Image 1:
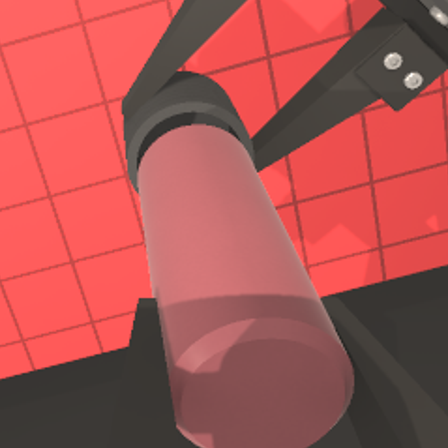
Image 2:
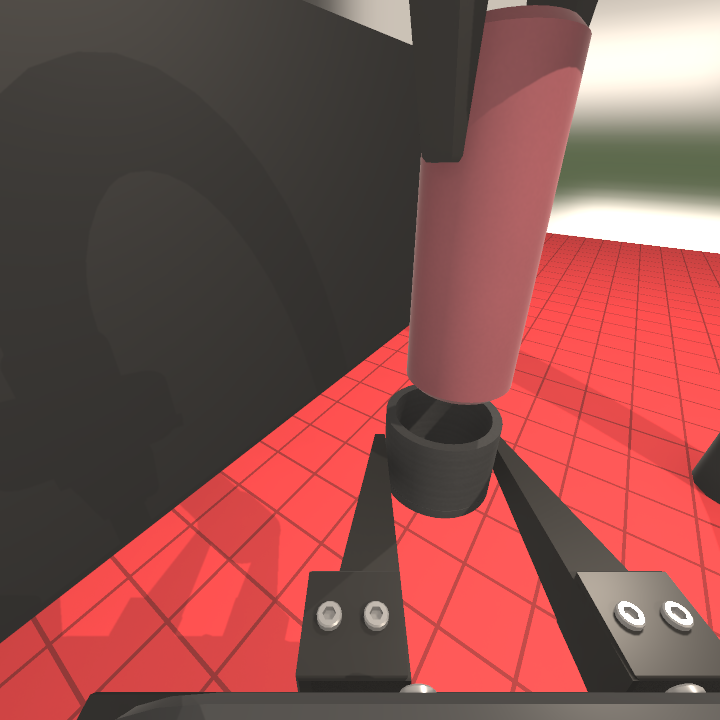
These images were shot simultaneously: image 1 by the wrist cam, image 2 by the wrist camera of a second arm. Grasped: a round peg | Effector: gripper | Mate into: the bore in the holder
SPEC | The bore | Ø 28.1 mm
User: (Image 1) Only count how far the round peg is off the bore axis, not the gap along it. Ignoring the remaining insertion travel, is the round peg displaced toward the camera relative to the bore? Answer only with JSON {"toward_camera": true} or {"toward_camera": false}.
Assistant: {"toward_camera": true}

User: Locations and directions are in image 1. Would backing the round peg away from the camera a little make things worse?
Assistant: No
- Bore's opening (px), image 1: x=190, y=161
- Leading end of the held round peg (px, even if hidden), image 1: x=193, y=173
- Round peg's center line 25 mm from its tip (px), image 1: x=209, y=227
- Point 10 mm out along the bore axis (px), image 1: x=195, y=178
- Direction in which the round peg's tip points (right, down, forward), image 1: [0.00, -0.42, 0.91]
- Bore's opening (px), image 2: x=442, y=412
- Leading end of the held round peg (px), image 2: x=456, y=380
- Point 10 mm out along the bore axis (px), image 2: x=446, y=383
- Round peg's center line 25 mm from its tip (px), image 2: x=469, y=292
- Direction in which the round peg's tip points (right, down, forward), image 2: [0.00, 0.89, 0.46]
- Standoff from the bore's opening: 12 mm
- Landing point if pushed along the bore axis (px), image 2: x=451, y=414
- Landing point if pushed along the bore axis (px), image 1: x=187, y=152
